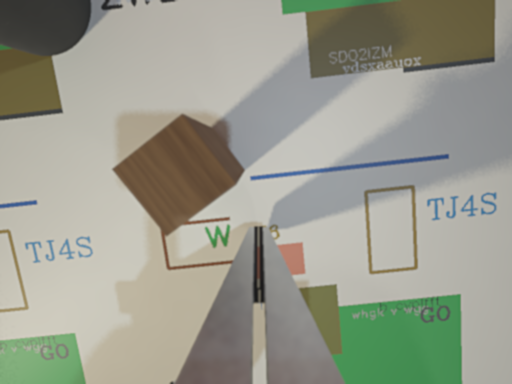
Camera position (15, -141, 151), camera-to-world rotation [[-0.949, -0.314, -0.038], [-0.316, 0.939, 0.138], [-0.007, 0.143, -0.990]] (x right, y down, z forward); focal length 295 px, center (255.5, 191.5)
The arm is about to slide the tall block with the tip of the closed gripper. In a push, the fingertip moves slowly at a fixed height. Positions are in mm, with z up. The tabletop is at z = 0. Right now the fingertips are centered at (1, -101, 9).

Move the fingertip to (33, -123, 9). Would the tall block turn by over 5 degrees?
No.
